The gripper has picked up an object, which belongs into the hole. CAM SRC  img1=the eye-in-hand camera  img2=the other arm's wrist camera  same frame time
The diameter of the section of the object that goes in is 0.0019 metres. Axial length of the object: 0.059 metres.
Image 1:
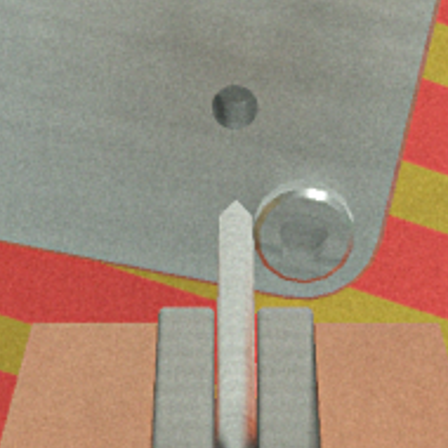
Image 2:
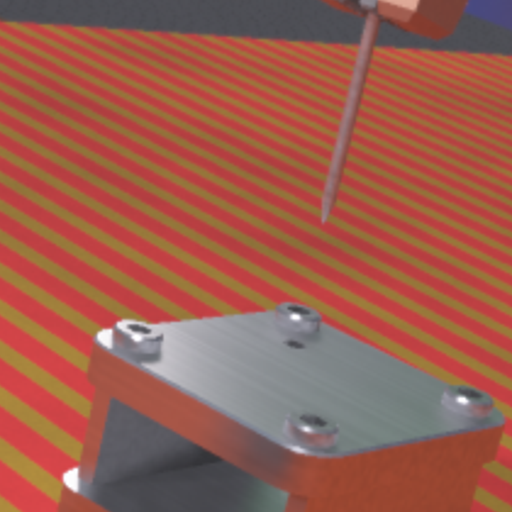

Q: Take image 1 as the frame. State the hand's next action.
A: It's lined up and straight, so push it straight in.
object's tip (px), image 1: x=235, y=203
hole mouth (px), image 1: x=234, y=107
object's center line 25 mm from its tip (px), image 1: x=235, y=400
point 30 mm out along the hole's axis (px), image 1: x=232, y=283
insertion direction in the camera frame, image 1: [0.00, -0.27, 0.96]
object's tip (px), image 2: x=323, y=223
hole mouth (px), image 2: x=294, y=344
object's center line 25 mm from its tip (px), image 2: x=367, y=43
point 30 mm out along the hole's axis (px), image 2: x=344, y=135
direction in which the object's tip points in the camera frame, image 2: [-0.23, 0.94, 0.24]
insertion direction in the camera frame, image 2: [-0.22, 0.94, 0.27]
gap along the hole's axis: 18 mm
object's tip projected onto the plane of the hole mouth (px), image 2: x=294, y=343
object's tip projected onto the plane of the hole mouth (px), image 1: x=236, y=109
